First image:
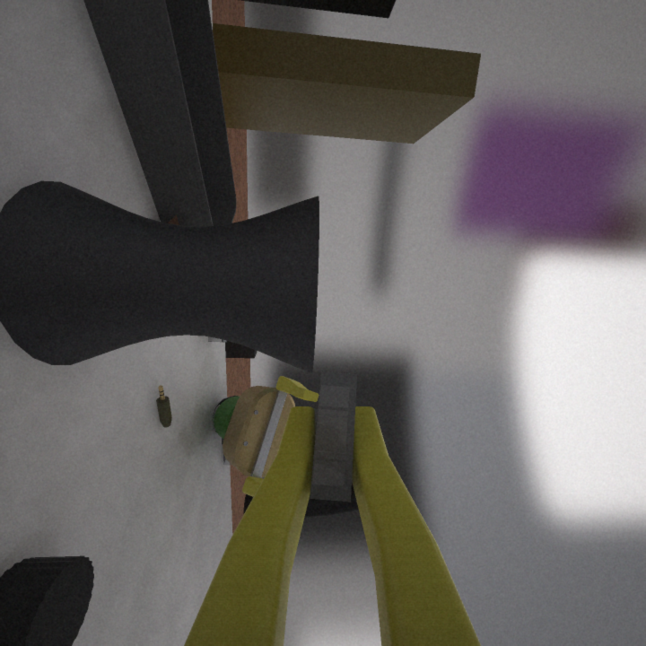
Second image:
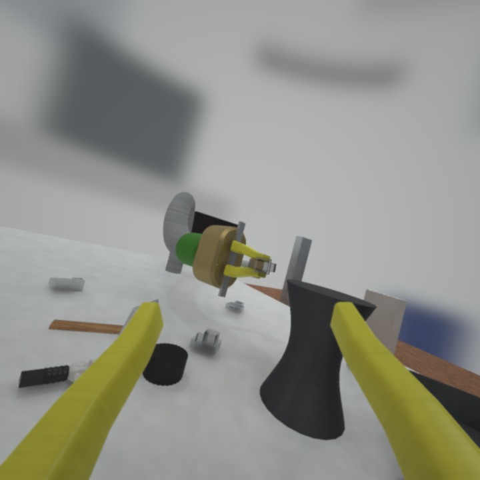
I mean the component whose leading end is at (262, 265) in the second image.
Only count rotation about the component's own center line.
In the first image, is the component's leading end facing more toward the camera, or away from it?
away

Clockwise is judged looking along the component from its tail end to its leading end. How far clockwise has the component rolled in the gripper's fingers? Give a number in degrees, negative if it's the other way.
4
